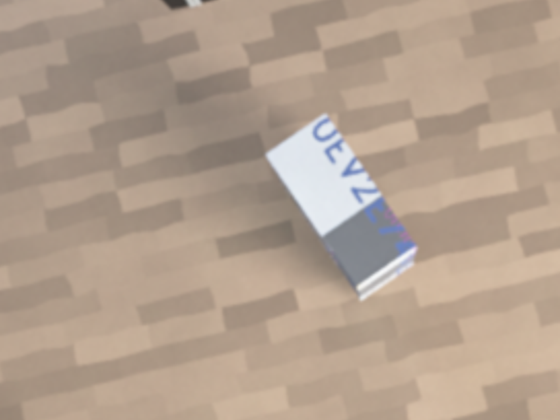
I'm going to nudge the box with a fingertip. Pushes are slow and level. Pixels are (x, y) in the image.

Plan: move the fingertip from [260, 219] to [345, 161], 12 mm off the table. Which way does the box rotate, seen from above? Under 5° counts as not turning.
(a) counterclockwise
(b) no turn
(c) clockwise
c
